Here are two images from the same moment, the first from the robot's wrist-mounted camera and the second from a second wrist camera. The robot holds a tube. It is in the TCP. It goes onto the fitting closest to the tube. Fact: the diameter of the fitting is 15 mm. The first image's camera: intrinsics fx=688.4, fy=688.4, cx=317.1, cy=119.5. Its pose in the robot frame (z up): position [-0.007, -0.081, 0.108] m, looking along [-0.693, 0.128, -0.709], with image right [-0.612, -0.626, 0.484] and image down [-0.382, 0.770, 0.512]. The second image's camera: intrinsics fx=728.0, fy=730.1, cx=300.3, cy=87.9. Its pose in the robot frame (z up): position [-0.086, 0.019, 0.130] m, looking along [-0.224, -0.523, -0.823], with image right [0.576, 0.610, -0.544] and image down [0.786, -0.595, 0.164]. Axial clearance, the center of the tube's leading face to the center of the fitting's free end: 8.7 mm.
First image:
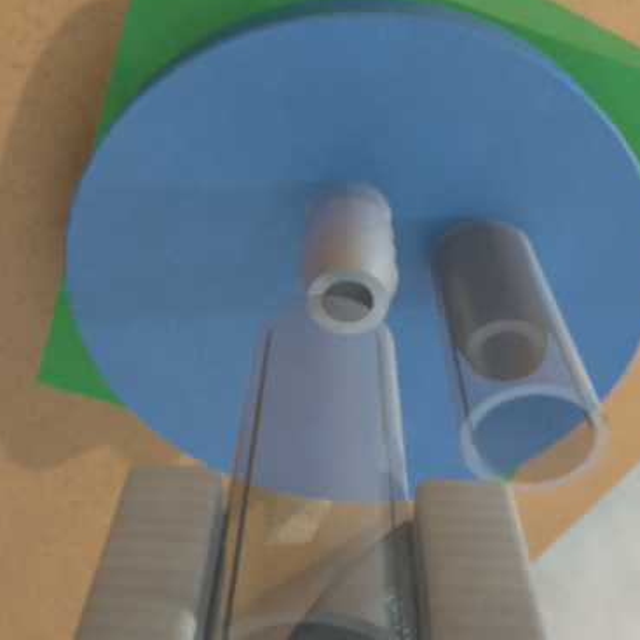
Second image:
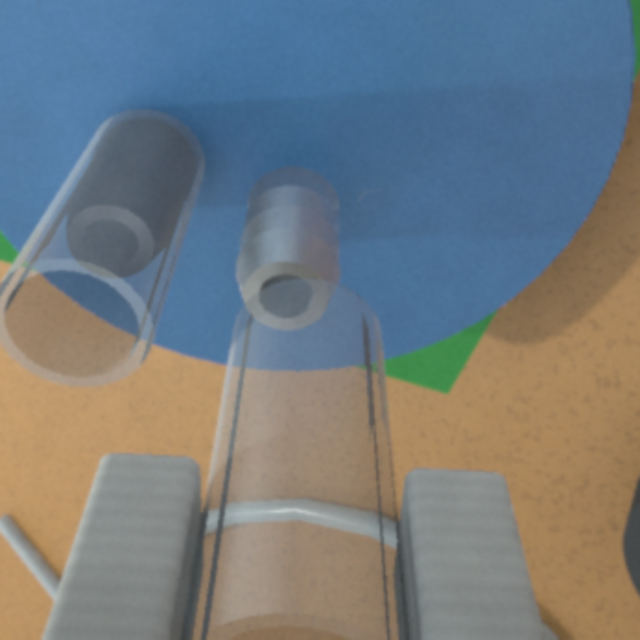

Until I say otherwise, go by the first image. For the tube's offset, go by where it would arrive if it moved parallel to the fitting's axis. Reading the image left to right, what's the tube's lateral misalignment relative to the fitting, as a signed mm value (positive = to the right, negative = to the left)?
-3 mm
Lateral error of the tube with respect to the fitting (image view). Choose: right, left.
Left
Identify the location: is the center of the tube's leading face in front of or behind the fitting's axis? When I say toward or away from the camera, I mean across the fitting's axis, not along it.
behind
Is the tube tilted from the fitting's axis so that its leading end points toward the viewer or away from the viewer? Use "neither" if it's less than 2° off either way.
neither
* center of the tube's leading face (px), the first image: (323, 350)
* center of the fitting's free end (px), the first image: (347, 302)
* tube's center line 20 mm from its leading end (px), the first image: (318, 485)
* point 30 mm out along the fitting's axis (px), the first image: (349, 490)
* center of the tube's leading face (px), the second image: (307, 336)
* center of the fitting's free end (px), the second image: (285, 296)
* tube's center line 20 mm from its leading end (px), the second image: (301, 480)
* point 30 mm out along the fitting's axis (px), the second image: (269, 498)
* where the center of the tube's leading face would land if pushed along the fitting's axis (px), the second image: (309, 290)
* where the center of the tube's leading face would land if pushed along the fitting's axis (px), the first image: (325, 307)
